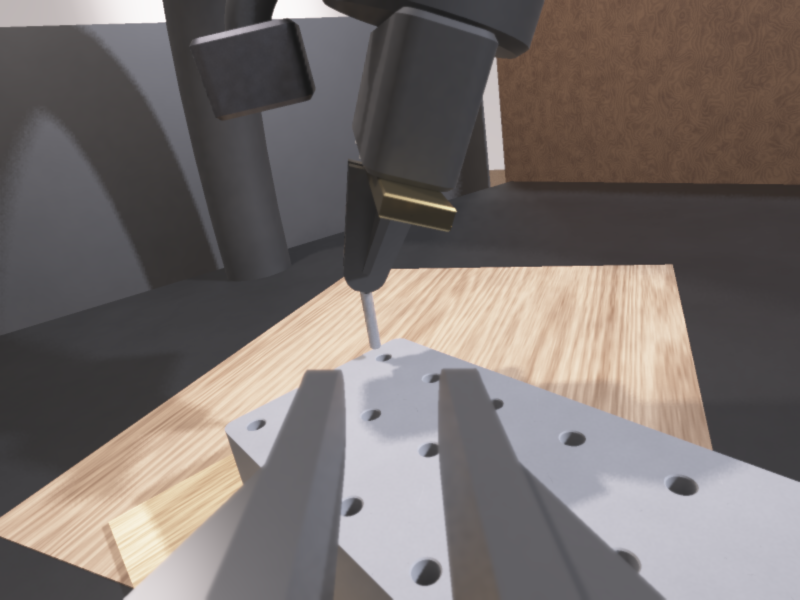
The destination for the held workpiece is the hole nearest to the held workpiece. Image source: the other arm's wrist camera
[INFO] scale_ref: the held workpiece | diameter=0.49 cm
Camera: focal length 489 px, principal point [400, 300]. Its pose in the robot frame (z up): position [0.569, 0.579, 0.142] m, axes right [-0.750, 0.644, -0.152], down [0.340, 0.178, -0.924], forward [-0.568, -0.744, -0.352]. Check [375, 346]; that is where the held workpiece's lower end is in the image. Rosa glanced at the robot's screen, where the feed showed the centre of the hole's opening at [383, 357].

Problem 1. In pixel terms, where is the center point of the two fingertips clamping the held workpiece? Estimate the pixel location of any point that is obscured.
[360, 285]

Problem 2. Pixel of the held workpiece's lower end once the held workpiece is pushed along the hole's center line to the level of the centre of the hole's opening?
[377, 358]

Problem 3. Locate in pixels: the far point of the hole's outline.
[382, 353]

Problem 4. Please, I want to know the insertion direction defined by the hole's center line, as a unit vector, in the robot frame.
[0.00, 0.00, -1.00]

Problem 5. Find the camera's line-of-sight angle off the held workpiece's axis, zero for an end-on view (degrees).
59

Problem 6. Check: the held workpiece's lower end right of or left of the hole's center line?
left

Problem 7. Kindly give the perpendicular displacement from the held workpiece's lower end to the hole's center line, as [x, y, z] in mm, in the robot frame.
[-2.0, 1.4, 0.0]

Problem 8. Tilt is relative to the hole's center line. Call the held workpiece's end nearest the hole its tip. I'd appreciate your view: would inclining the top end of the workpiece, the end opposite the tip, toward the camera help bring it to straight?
No

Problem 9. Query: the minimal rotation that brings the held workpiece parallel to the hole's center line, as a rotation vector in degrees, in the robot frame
[5, -3, 0]

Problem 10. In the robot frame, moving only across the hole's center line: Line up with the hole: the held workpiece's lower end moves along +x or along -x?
-x

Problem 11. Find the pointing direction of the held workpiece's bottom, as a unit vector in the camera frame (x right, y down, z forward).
[0.13, 0.89, 0.45]
